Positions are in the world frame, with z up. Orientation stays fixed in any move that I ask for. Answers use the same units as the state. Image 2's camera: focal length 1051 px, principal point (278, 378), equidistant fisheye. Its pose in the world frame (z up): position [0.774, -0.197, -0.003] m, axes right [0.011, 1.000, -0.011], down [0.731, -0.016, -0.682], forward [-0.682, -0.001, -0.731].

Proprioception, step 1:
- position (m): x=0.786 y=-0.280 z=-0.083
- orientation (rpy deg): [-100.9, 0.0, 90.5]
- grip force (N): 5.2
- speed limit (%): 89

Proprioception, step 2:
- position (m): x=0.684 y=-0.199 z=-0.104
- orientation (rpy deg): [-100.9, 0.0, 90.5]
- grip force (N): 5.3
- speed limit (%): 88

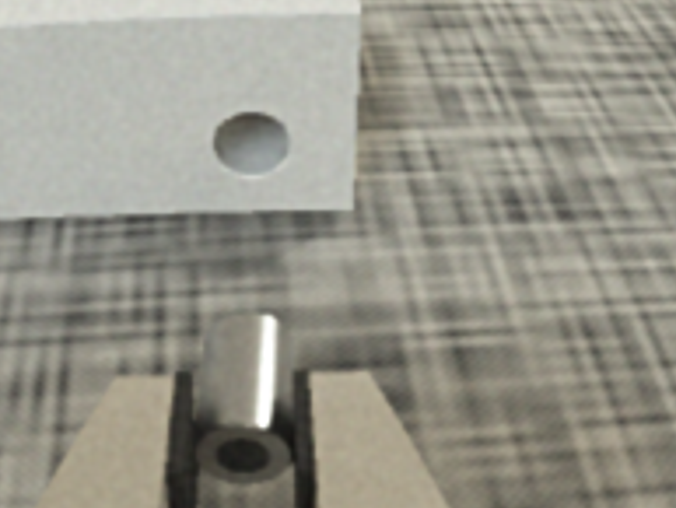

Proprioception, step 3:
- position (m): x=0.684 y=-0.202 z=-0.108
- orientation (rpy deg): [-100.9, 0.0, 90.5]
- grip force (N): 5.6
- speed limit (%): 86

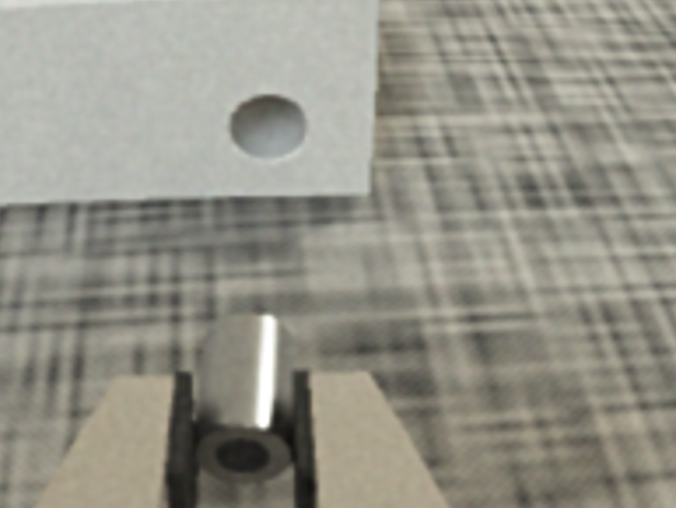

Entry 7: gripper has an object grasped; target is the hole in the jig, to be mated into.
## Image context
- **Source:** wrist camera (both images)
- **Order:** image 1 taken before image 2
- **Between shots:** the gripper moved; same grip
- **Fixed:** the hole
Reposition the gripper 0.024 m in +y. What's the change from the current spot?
x=0.000 y=0.024 z=0.000
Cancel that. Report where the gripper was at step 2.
x=0.684 y=-0.199 z=-0.104
